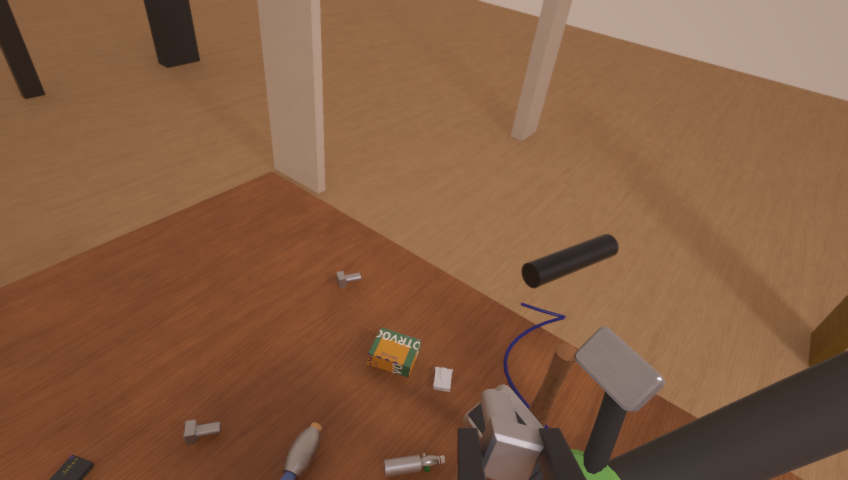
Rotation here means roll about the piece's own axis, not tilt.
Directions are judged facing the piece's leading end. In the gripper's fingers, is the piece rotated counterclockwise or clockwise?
counterclockwise

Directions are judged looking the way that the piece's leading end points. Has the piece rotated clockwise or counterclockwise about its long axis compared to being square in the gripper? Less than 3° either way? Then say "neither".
clockwise

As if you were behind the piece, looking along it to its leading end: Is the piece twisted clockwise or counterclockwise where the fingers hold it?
clockwise

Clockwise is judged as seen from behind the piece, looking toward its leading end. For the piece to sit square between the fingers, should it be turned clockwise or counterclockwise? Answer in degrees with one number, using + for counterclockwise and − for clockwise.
+18
